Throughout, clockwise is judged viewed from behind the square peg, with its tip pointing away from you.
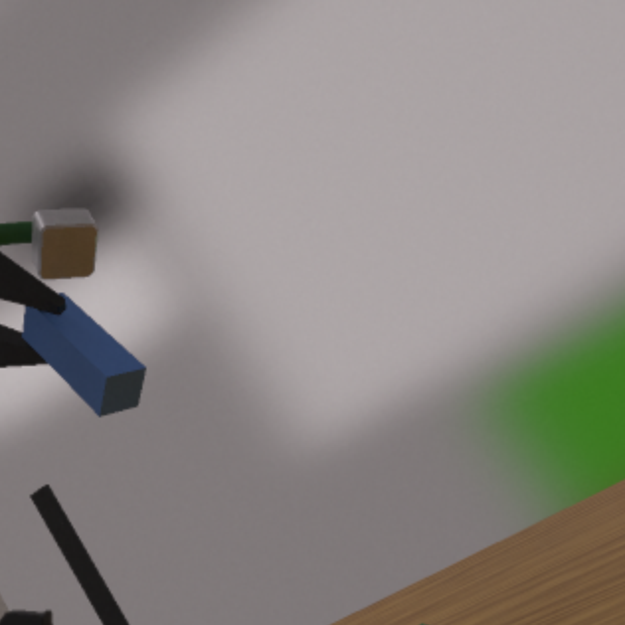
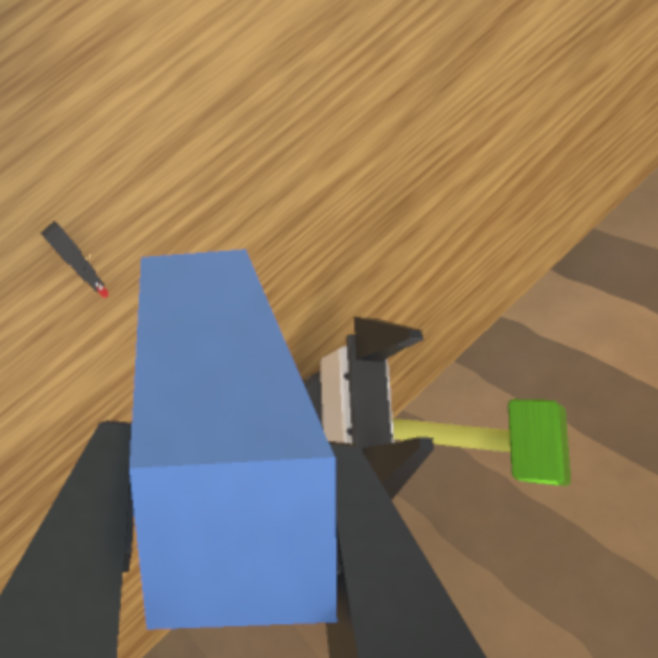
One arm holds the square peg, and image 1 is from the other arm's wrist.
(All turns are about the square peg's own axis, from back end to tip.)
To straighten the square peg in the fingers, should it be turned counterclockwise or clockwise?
Clockwise

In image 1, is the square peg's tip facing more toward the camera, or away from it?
Toward
